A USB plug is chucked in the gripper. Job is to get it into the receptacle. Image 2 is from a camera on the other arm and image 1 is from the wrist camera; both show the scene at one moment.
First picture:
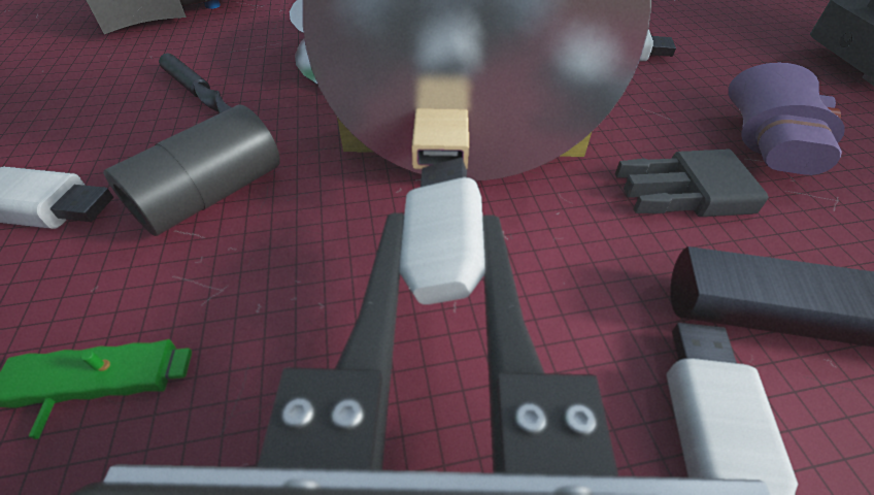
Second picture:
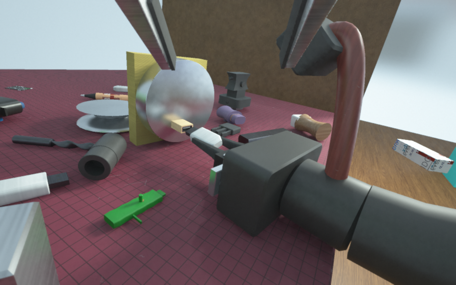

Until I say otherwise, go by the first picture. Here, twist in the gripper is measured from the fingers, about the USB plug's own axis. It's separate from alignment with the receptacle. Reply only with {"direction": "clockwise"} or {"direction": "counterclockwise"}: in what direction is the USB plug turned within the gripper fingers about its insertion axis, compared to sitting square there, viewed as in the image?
{"direction": "counterclockwise"}
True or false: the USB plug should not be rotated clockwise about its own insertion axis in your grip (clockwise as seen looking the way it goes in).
False
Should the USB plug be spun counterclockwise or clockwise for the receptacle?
Clockwise
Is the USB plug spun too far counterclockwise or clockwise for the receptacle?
Counterclockwise
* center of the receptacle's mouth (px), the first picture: (440, 157)
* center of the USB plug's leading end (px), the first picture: (444, 168)
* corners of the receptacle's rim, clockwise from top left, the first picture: (417, 149), (462, 150), (462, 165), (418, 164)
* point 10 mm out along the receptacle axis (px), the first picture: (439, 180)
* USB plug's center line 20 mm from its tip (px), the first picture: (443, 218)
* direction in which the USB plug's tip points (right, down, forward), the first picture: [0.02, -0.74, 0.67]
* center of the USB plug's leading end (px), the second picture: (189, 130)
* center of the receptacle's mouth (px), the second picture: (187, 128)
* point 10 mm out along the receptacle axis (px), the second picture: (193, 131)
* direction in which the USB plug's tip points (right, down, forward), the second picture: [-0.73, -0.36, 0.58]
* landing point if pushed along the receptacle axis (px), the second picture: (187, 129)
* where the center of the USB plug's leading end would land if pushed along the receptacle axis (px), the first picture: (444, 161)
